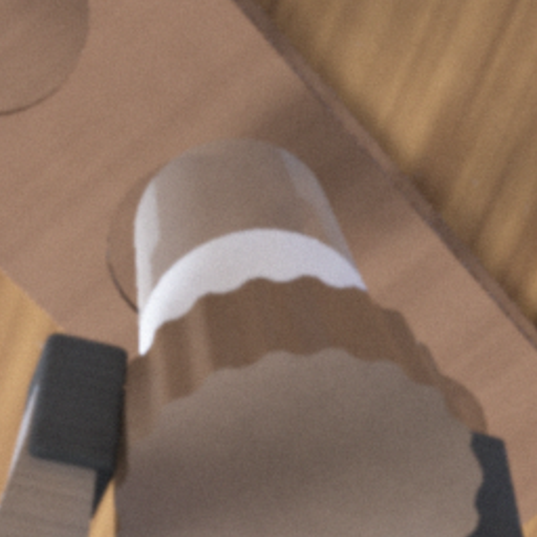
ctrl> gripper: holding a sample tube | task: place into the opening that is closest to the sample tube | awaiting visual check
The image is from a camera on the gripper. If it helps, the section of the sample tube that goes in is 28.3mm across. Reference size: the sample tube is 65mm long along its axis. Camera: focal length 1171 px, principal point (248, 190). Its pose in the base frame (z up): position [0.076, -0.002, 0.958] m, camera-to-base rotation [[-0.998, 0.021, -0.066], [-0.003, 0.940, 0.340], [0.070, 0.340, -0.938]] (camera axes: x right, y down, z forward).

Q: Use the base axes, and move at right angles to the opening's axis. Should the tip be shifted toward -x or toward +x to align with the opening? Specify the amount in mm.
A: 3.3 mm +x
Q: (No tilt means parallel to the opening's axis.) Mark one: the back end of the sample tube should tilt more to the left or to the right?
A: left
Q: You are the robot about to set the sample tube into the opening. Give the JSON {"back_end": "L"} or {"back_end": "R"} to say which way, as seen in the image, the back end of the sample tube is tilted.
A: {"back_end": "R"}
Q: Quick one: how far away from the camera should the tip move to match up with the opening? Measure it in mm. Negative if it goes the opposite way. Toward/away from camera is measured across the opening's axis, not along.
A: +7.8
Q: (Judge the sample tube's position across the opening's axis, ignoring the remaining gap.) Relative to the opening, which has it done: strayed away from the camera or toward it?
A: toward
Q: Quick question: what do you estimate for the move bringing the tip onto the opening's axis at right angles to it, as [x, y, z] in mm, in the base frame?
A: [3.3, 8.2, 0.0]
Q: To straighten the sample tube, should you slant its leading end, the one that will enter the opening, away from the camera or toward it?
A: away
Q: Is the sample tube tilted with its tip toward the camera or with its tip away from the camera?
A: It's tilted 3.1° with its tip toward the camera.
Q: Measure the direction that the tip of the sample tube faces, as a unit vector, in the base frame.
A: [0.04, -0.05, -1.00]
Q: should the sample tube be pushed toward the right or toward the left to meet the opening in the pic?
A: toward the left
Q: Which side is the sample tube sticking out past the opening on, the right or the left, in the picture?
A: right
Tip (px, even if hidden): (232, 226)
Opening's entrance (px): (207, 249)
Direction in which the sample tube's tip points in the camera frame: [-0.11, -0.38, 0.92]
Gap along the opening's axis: 11.4 mm
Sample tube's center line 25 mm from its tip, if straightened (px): (243, 300)
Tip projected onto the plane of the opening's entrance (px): (228, 199)
